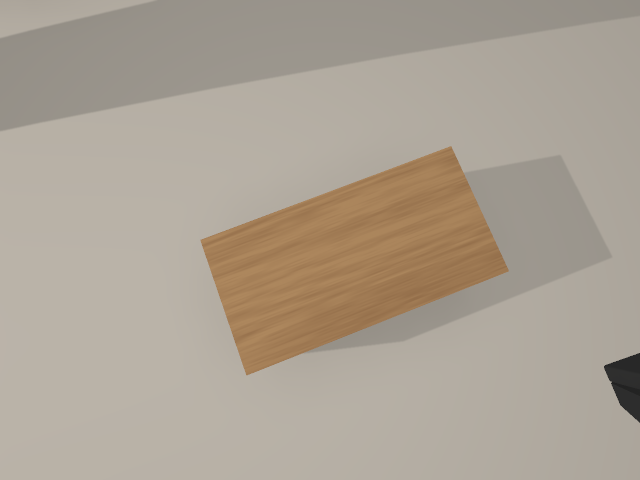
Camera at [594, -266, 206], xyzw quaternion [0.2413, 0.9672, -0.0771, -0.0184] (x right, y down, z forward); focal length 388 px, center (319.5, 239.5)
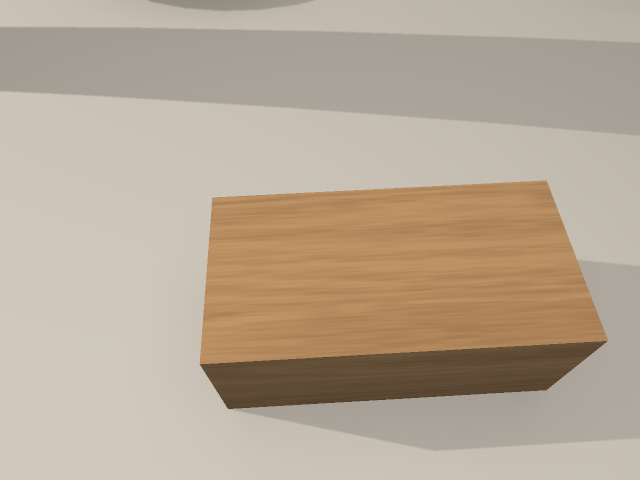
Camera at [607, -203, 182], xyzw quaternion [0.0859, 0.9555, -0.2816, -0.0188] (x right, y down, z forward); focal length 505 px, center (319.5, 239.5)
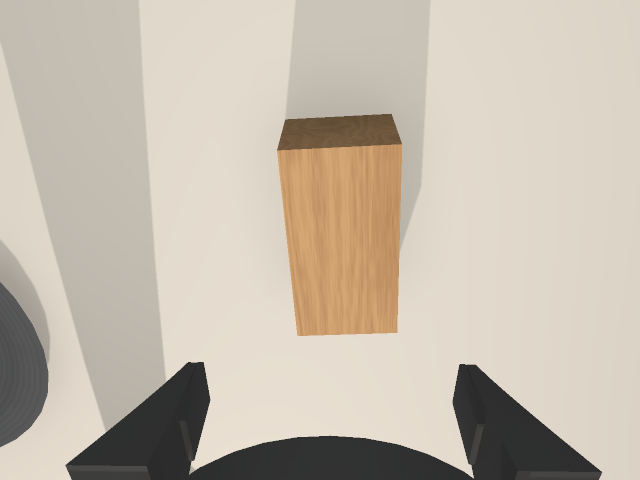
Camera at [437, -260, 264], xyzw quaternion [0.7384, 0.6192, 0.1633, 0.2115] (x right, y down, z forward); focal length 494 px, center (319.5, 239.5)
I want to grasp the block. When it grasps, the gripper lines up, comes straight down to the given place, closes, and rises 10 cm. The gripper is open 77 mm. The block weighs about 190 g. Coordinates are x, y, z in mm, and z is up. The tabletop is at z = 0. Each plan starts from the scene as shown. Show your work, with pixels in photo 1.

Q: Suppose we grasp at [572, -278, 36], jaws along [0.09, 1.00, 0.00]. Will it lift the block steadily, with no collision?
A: Open fingertips: [318, 177] and [387, 338]
Their height above the table: 36 mm
Way in: clear.
The fingers overlap it by 11 mm from their tips.
Width at the pads: 57 mm
Once gripped, the pads press on it head-on.
Weight: about 190 g
Center of mass: [349, 261], 1 mm horizontally from the middle of where it's gripped
The pads can hold that.
Answer: Yes

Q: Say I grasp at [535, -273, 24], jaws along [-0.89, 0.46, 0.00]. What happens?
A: Open fingertips: [343, 231] and [505, 230]
Their height above the table: 24 mm
Way in: a finger hits the block at [343, 240].
Answer: A finger hits the block on the way in.

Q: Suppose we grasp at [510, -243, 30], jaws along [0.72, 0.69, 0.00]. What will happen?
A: Open fingertips: [486, 342] and [527, 183]
Their height above the table: 30 mm
Way in: clear.
The fingers overlap it by 18 mm from their tips.
They meet a corner or a slope.
That's too steep for friction to hold.
Answer: It slips out as the fingers close.

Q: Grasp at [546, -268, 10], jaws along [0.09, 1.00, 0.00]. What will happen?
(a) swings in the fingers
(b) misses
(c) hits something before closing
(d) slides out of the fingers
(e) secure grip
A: Open fingertips: [372, 186] and [435, 325]
Their height above the table: 10 mm
Way in: clear.
The fingers overlap it by 37 mm from their tips.
Width at the pads: 58 mm
Once gripped, the pads press on it head-on.
Weight: about 190 g
Center of mass: [349, 261], 28 mm horizontally from the middle of where it's gripped
The pads can hold that.
Answer: e
